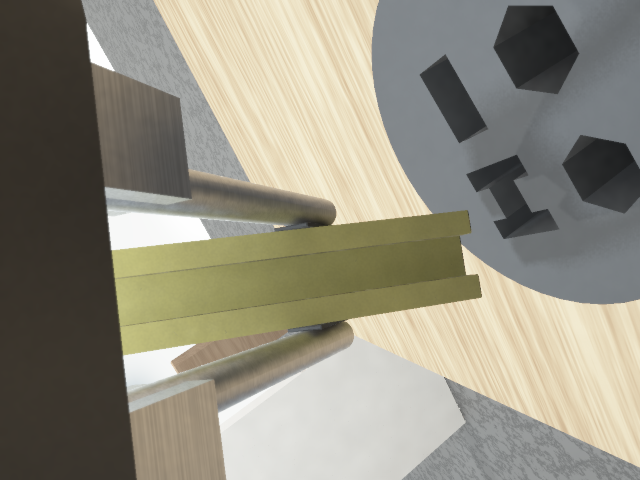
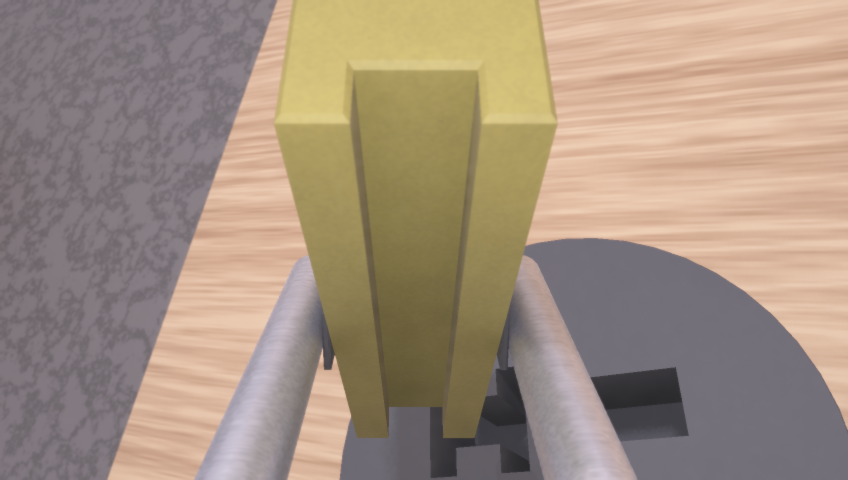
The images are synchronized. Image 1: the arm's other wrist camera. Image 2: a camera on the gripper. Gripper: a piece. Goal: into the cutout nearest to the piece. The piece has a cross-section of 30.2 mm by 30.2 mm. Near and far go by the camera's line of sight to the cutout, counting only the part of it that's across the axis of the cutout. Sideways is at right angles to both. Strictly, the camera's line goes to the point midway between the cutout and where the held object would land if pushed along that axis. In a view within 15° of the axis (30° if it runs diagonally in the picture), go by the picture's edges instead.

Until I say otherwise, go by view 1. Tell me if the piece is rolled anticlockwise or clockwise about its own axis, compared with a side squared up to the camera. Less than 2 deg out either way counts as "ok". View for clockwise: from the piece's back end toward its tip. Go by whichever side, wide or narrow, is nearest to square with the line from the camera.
ok
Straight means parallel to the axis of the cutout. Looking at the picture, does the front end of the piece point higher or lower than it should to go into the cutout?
lower
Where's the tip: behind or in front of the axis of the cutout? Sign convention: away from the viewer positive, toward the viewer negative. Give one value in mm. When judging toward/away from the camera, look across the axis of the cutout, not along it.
6
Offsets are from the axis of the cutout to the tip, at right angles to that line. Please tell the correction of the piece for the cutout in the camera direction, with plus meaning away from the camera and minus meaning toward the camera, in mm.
-6 mm
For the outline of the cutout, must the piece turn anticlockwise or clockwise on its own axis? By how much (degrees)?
Clockwise, 1 deg
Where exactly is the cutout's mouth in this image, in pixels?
(509, 200)
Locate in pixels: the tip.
(454, 256)
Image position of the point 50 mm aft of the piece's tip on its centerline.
(324, 274)
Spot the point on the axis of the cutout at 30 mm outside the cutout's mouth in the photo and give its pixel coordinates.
(453, 240)
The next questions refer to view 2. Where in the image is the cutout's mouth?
(476, 421)
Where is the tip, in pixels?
(415, 382)
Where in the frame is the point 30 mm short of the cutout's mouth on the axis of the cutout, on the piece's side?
(437, 397)
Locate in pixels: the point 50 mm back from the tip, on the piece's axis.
(415, 296)
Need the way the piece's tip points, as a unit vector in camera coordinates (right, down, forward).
[0.00, 0.54, 0.84]
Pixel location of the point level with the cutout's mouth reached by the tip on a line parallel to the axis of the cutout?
(457, 407)
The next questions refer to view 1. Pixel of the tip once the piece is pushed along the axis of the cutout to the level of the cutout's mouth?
(509, 215)
